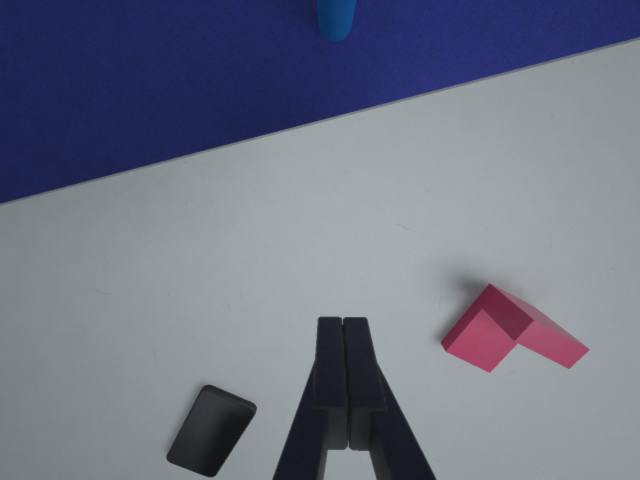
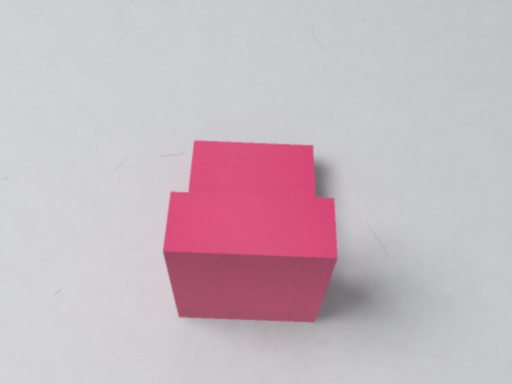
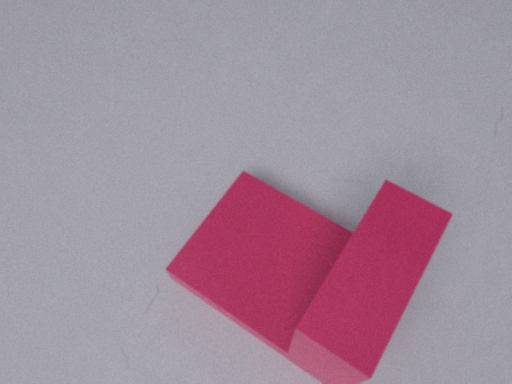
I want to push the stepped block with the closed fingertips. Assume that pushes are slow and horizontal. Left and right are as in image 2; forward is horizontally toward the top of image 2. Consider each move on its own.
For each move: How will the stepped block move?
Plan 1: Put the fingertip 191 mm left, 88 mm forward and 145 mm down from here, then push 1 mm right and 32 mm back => It slides along with almost no turn.
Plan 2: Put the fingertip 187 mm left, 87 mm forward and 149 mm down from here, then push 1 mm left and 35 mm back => It slides along with almost no turn.
